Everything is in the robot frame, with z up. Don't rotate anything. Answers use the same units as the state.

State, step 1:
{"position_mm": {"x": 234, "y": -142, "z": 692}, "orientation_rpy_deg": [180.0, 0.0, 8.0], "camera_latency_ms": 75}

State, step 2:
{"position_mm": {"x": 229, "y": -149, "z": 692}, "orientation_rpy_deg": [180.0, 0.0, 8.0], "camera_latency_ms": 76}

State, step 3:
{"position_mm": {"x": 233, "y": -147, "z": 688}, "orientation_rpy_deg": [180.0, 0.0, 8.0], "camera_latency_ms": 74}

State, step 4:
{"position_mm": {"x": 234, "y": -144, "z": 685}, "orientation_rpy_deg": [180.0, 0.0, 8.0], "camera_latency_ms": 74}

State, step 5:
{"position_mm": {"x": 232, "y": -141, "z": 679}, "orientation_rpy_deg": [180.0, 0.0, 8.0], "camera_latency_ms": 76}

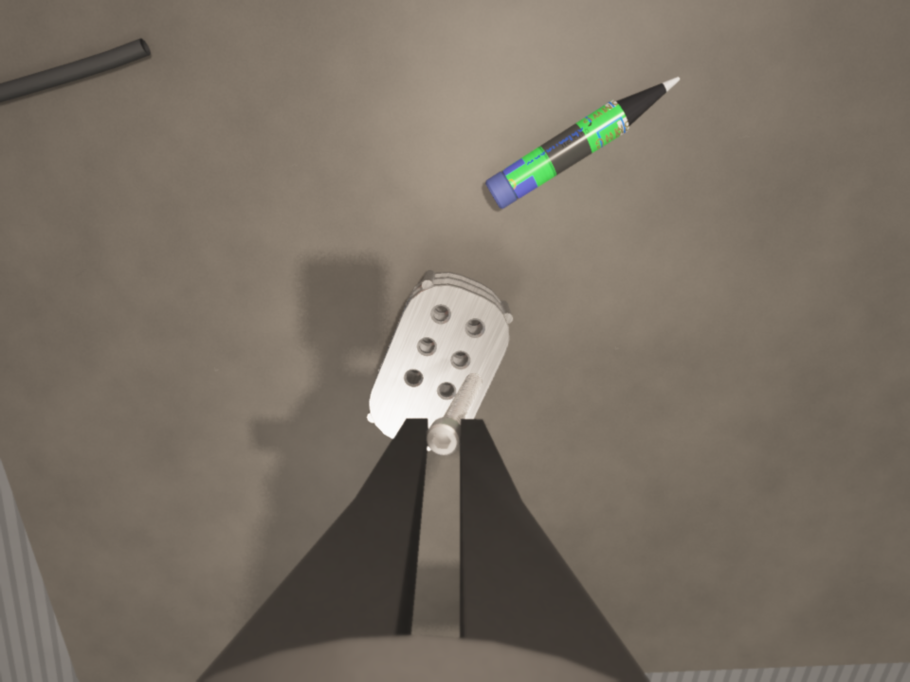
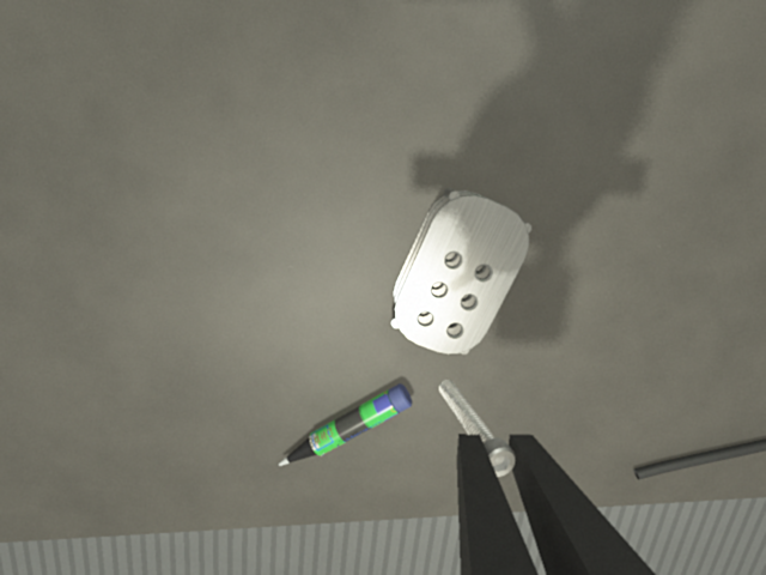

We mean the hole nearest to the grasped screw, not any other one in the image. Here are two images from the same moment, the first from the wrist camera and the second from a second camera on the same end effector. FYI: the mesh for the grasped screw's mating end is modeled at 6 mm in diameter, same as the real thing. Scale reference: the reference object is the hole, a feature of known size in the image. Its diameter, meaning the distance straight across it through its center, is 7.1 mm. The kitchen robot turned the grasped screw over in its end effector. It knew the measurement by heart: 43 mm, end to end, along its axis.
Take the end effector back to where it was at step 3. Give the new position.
{"x": 233, "y": -147, "z": 688}
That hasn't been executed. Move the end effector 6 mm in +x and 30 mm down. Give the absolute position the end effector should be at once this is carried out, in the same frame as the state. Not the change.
{"x": 238, "y": -141, "z": 649}
